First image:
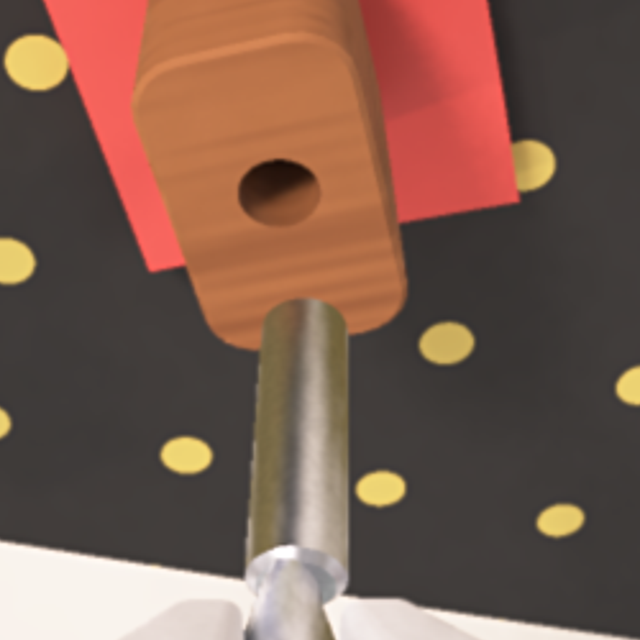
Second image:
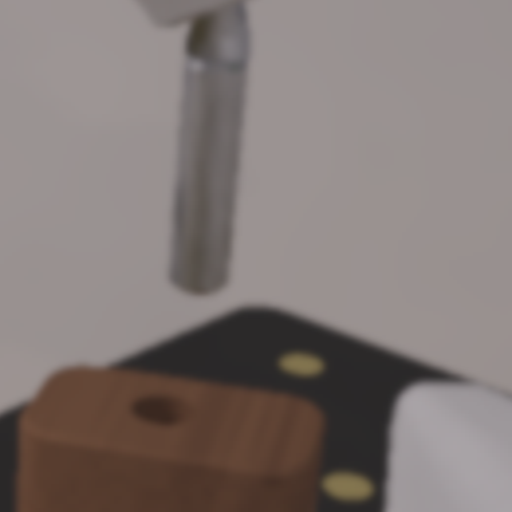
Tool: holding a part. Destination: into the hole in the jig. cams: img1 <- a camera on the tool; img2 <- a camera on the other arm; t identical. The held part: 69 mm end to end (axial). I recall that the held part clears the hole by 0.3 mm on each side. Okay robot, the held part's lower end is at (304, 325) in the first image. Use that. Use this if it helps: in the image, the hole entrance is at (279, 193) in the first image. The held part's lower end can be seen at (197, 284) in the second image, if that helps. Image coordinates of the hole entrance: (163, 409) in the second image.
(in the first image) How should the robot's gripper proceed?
Swing the part's tail end 2° to the right, pivoting on its leading end. Move the part 2 mm to the left and 3 mm nearer to the camera. Then slide it straight in.
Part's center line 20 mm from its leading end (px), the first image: (299, 481)
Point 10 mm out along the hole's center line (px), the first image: (280, 250)
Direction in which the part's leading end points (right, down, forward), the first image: [0.06, -0.76, 0.64]
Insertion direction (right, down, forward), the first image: [0.02, -0.75, 0.66]
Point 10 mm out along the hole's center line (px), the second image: (167, 342)
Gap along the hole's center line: 18 mm
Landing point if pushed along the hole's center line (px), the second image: (188, 408)
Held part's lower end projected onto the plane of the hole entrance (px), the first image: (300, 214)
